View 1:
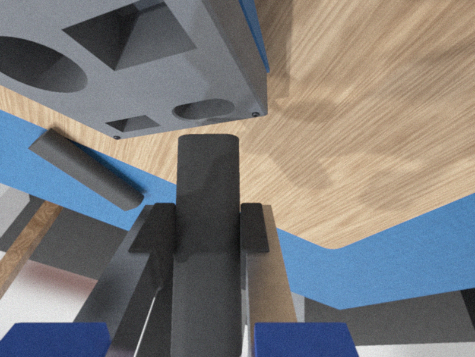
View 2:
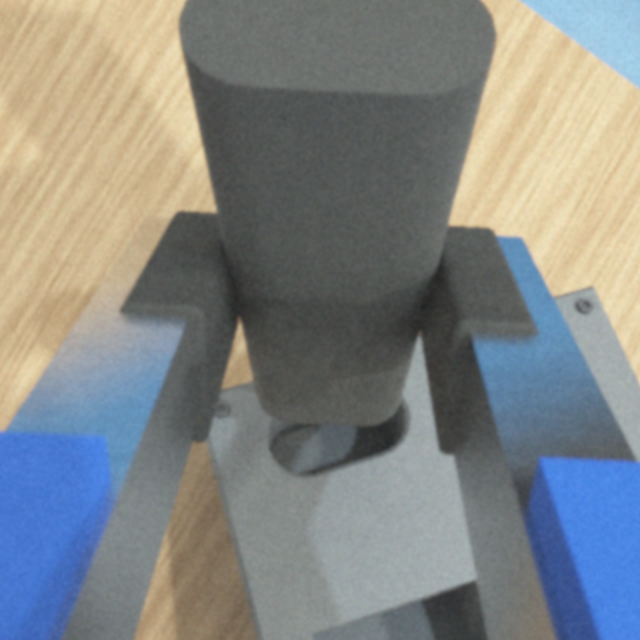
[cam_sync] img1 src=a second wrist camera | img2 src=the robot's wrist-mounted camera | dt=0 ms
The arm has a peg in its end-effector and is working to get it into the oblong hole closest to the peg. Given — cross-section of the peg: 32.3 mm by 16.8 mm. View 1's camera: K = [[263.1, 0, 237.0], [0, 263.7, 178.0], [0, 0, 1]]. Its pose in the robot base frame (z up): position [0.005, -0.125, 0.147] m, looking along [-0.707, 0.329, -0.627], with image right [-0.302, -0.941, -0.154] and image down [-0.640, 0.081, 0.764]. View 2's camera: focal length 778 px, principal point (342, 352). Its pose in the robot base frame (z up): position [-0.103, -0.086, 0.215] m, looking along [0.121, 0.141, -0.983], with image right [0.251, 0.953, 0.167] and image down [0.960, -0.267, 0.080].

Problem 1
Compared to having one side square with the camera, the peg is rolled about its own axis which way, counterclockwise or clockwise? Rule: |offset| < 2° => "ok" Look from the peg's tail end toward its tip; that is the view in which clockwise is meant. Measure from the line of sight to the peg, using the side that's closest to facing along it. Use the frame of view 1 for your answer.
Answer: Counterclockwise
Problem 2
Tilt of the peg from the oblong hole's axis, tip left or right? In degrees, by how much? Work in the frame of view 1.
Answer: Left, 1°
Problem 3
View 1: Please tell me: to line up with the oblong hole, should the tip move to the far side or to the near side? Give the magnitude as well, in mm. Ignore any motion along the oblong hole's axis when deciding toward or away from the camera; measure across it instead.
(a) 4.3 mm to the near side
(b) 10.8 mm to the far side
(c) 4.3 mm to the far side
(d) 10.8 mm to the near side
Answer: a
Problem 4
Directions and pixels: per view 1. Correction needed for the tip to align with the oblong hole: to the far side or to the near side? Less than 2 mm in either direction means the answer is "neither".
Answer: Near side
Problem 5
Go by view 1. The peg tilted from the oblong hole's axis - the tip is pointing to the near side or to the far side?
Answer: Near side
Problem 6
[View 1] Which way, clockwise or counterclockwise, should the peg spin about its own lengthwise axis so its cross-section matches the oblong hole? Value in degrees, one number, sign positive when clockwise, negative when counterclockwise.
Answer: -20
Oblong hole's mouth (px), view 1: (204, 111)
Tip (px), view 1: (208, 139)
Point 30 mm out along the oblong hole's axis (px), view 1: (202, 166)
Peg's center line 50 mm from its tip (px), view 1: (207, 236)
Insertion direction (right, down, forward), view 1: [0.00, -0.97, 0.24]
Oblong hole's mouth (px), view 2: (337, 426)
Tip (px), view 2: (329, 388)
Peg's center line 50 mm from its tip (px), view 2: (331, 276)
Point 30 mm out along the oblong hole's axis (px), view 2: (341, 384)
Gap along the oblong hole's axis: 13.8 mm
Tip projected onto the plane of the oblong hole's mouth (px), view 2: (328, 407)
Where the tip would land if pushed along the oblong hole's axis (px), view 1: (209, 115)
